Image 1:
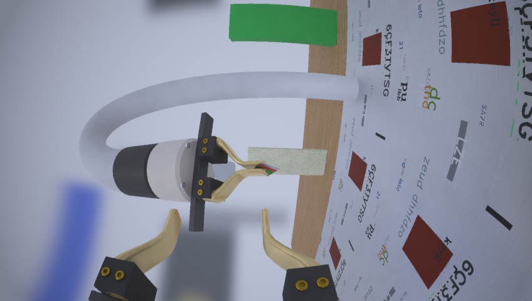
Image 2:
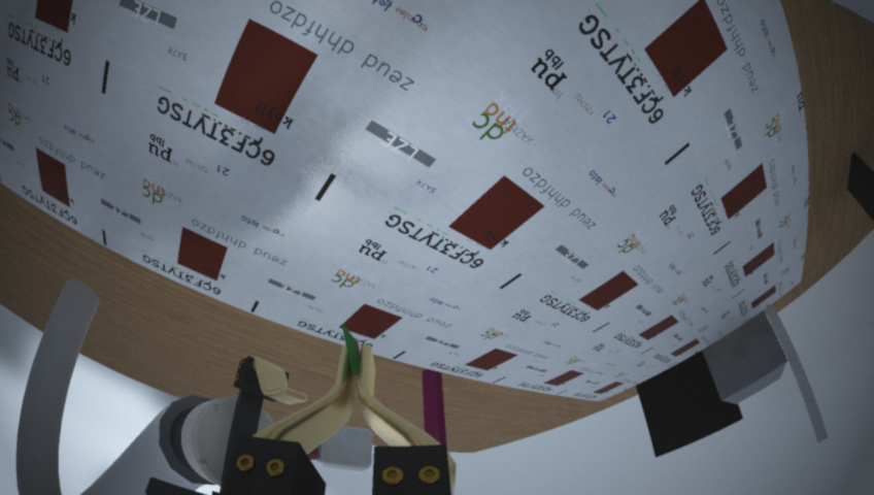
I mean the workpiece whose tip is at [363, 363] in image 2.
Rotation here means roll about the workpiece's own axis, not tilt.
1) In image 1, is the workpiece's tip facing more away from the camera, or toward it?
Toward
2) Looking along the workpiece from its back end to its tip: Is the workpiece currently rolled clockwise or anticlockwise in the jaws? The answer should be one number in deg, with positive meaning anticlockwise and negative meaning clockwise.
14
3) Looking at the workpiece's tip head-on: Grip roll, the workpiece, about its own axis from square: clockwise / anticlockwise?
Clockwise
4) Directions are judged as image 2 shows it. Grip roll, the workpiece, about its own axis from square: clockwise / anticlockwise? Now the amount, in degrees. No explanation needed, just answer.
Anticlockwise, 14°
